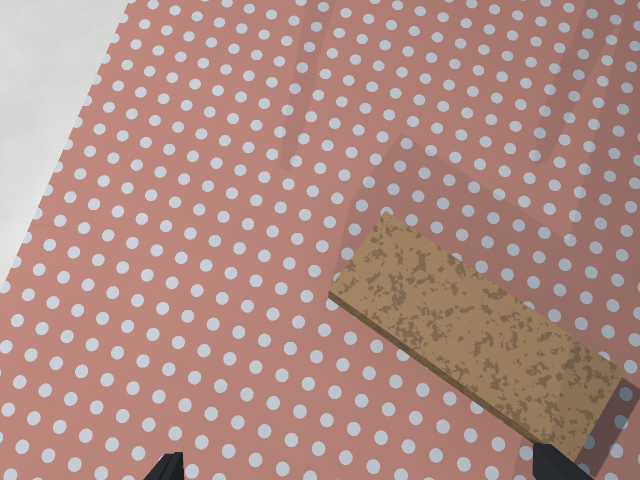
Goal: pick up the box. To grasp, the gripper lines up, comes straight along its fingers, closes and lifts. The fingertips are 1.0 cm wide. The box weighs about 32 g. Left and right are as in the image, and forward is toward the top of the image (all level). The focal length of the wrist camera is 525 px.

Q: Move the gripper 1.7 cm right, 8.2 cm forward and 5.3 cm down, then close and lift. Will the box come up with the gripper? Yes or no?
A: No
